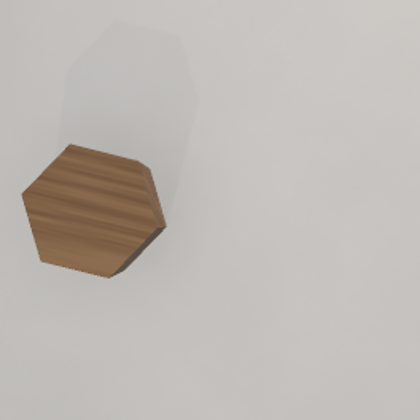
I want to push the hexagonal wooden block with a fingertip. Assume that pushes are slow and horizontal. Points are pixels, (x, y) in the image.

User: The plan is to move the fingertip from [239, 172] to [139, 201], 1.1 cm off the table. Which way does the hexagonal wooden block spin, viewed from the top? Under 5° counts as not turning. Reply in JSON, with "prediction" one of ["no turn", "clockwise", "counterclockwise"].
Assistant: {"prediction": "no turn"}
